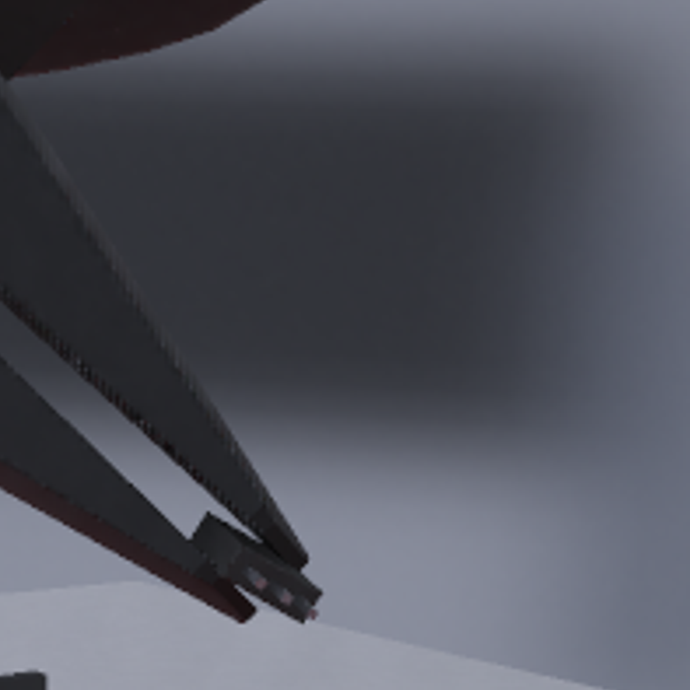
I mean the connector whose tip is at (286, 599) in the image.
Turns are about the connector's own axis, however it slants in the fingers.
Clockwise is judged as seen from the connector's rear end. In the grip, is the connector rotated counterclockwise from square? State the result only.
no
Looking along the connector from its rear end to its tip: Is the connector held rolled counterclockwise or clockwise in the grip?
clockwise
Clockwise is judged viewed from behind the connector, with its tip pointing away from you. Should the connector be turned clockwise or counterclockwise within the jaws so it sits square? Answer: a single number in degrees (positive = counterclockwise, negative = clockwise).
14.1
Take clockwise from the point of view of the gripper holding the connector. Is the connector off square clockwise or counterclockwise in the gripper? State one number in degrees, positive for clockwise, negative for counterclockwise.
14.1
